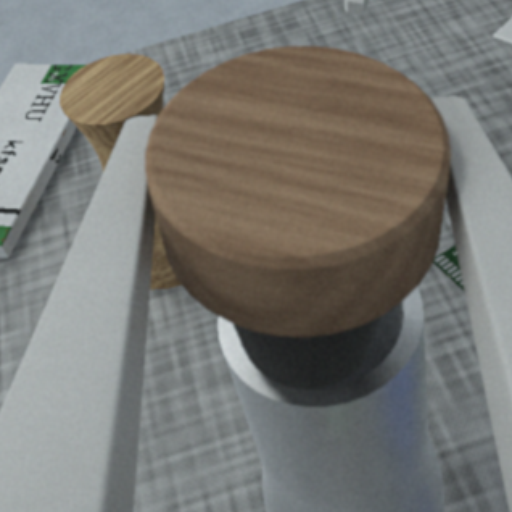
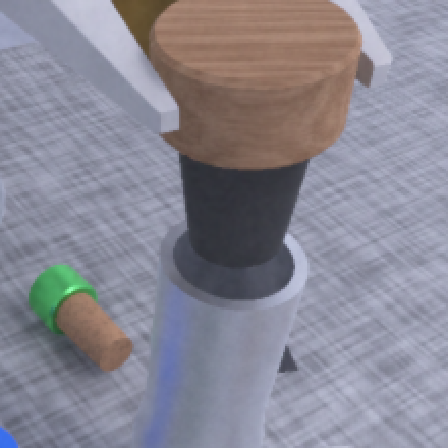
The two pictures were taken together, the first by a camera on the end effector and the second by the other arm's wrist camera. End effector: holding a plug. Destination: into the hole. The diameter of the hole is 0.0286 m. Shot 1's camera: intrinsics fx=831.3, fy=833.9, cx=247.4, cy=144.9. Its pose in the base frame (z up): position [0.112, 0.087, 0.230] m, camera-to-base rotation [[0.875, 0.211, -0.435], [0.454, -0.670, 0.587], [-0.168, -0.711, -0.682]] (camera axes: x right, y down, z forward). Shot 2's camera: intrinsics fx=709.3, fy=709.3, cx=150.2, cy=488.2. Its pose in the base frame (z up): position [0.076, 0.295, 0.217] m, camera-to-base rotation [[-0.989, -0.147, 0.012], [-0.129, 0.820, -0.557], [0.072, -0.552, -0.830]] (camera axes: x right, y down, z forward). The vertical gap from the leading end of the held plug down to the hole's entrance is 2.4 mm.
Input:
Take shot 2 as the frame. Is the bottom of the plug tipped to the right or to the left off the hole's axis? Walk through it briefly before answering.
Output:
Bottom at (236, 236)
30 mm back along its center line: (248, 107)
If it were straight, that would be at (262, 108)
The difference has a component of 13.8 px to the left
At about 5.04 px/mm, that's 13.8 / 5.04 = 2.7 mm
Its top leans asin(2.7 / 30) = 5° that way, so its bottom points to the right
So: right
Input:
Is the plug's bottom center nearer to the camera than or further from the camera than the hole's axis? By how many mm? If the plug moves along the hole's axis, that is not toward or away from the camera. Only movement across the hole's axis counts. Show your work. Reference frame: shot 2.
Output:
Shot 2: bottom at (236, 236), hole at (234, 258)
Shot 1: bottom at (306, 327), hole at (318, 312)
Let g be the gap along the axis, d the offset away from shot 2's camera, and s the offset to the right in shot 2
s ≈ -0.6 mm
In shot 2 it looks 4.8 mm out along the axis: 0.79 g + 0.61 d = 4.8
In shot 1 it looks -2.0 mm out along the axis: 0.57 g - 0.66 d + 0.49 s = -2.0
Solving: g = 2.4 mm, d = 4.7 mm
So: 4.7 mm further
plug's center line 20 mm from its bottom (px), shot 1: (302, 254)
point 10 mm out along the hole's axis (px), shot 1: (311, 276)
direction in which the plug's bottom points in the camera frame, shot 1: [0.08, 0.69, 0.72]
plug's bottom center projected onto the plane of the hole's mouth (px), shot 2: (234, 245)
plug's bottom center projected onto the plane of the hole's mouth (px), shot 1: (308, 335)
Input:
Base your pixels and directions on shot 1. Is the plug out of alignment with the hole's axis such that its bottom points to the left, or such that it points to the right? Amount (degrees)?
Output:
5° left
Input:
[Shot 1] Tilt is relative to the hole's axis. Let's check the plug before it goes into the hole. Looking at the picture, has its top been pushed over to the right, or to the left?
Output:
Right
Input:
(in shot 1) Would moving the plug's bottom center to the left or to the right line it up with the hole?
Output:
right
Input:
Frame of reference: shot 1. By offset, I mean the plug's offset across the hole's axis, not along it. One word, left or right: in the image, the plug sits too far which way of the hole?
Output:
left
